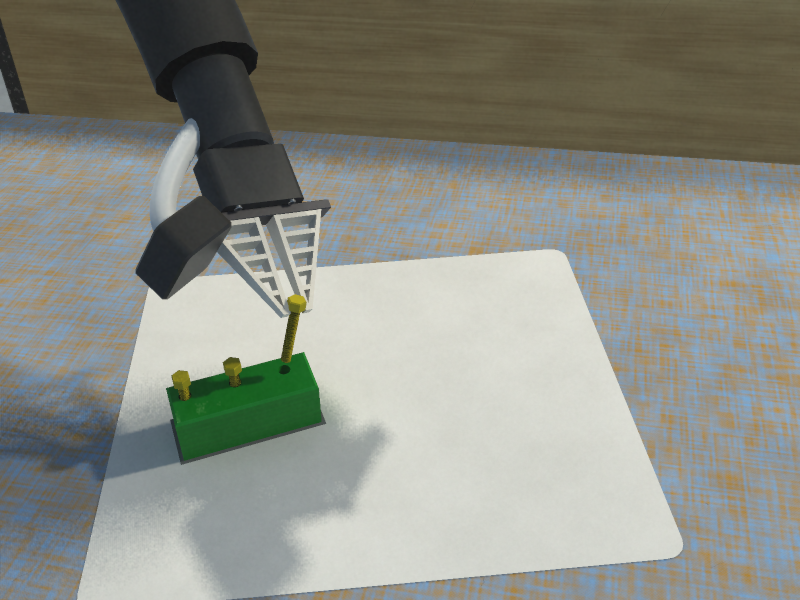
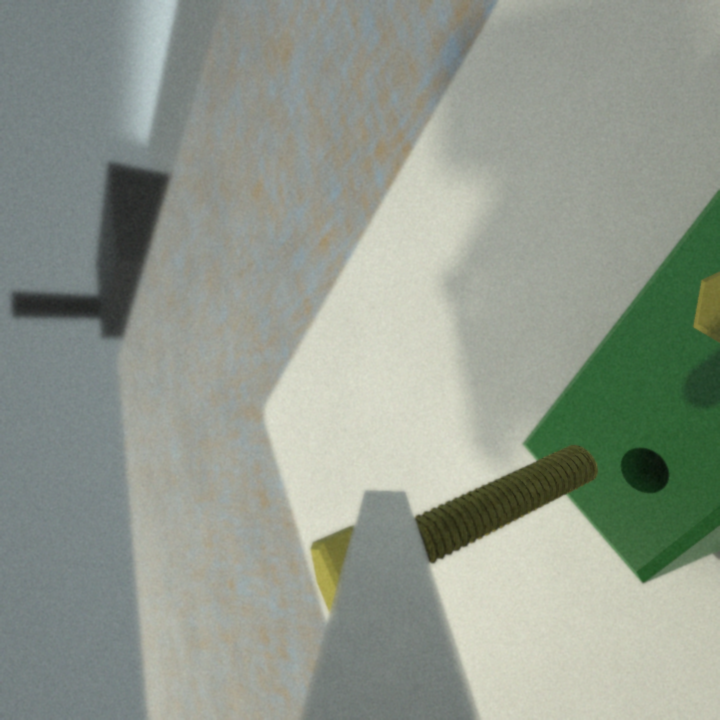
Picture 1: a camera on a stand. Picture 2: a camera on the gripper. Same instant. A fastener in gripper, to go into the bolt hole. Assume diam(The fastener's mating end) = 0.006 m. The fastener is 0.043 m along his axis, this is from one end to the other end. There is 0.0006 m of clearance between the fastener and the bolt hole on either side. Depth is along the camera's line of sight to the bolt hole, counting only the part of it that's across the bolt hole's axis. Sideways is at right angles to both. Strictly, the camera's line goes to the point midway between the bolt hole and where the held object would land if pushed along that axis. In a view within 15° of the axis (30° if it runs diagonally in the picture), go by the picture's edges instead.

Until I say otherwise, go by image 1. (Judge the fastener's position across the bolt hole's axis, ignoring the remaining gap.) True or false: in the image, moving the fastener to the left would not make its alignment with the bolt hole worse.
True

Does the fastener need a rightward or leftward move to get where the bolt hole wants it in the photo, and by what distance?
Leftward, 1.5 mm

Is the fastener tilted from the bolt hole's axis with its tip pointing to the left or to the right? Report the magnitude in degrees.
Left, 14 deg

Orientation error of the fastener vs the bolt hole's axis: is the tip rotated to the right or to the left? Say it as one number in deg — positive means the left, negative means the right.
14

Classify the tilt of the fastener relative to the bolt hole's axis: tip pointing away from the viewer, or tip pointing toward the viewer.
Toward

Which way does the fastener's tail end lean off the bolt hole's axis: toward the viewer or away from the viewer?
Away

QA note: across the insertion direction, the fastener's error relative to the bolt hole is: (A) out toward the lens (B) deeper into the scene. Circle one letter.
A

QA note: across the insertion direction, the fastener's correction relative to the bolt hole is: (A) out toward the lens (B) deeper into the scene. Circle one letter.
B

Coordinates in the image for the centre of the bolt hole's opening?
(284, 369)

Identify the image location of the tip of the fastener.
(285, 359)

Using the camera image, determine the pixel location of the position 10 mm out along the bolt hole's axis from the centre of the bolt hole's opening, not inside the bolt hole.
(282, 358)

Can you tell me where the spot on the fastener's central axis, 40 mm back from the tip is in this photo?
(296, 303)

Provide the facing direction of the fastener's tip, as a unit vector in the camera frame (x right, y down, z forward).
[-0.22, 0.82, 0.54]

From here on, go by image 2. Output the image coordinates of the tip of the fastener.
(580, 462)

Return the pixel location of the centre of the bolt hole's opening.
(643, 470)

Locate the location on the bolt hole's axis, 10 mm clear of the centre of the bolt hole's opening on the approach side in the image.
(608, 476)

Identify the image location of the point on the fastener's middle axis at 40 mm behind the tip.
(347, 576)

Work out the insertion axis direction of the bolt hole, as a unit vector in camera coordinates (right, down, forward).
[0.86, 0.04, 0.50]

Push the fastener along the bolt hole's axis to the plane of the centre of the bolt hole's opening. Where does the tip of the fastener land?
(622, 457)

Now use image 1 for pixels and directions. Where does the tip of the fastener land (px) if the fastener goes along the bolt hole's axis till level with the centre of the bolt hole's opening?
(287, 373)

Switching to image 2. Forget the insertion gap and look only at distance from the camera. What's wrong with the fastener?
Too far from the camera.

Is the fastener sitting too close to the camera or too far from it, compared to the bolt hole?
Too far
